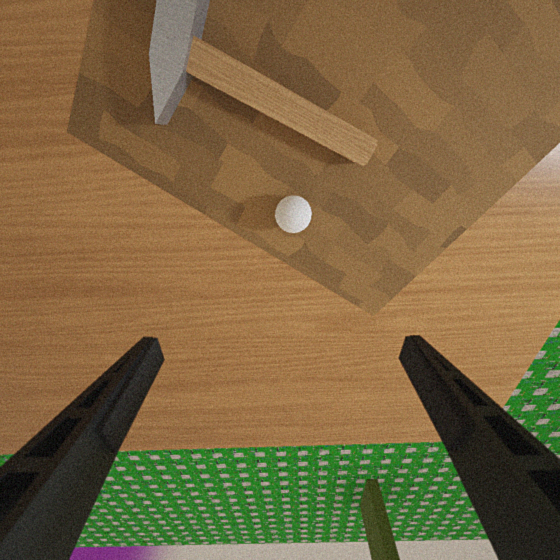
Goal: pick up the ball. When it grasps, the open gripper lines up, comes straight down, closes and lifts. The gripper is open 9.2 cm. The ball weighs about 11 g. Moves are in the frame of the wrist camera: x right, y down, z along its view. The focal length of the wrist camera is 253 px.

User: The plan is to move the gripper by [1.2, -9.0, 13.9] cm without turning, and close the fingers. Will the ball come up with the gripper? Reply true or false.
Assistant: true

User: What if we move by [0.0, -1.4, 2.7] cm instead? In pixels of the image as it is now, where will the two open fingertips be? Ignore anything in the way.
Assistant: [187, 304] and [375, 303]

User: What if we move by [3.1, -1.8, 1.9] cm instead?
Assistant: [248, 298] and [450, 297]
